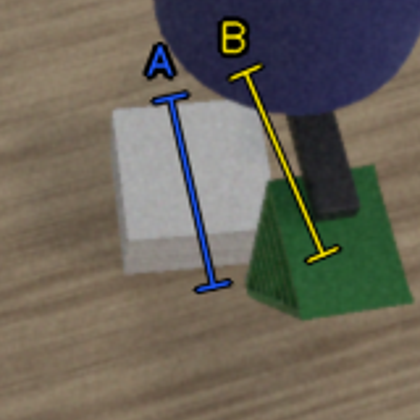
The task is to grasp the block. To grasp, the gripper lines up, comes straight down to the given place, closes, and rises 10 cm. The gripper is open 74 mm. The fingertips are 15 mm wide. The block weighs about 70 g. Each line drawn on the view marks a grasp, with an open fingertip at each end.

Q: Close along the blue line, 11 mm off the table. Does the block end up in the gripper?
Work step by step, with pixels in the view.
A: Open fingertips: [170, 98] and [213, 286]
Way in: clear.
The fingers overlap it by 21 mm from their tips.
Width at the pads: 49 mm
Once gripped, the pads press on it head-on.
Weight: about 70 g
Center of mass: [190, 187], 1 mm horizontally from the middle of where it's gripped
The pads can hold that.
Answer: Yes.
